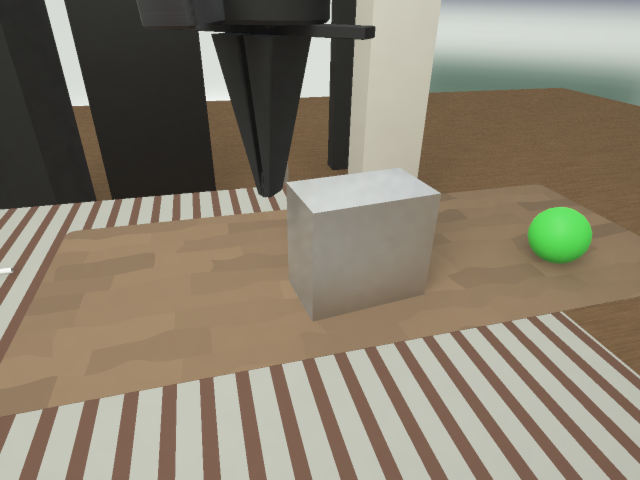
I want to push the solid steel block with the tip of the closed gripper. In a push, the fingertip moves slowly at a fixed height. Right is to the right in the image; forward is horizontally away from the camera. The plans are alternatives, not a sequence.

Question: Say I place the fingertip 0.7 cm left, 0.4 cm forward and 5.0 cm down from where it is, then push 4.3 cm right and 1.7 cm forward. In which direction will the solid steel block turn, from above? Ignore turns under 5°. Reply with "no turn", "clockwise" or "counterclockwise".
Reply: no turn

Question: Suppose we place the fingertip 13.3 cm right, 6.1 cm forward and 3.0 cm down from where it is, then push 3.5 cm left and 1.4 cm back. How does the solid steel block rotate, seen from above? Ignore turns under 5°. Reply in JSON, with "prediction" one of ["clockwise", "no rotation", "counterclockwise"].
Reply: {"prediction": "no rotation"}

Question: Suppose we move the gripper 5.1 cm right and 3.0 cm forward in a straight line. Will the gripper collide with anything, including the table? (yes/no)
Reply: no
